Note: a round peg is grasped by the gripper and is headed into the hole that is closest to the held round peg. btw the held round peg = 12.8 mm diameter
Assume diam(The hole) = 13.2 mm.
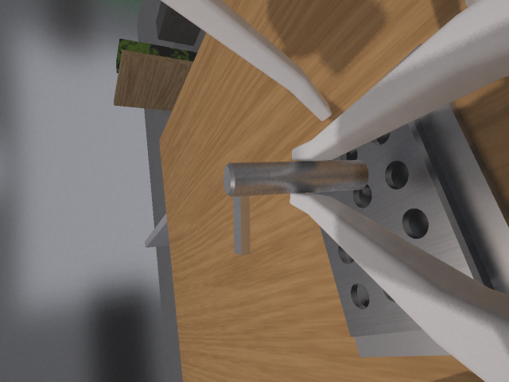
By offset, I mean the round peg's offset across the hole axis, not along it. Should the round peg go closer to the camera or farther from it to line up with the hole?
Closer

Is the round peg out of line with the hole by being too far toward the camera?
No

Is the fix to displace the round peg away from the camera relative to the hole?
No

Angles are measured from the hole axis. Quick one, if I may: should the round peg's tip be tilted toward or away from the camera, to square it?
Away

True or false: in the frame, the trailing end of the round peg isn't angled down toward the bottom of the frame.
False

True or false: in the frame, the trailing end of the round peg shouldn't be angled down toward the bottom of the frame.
True

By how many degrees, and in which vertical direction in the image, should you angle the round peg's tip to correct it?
2° down
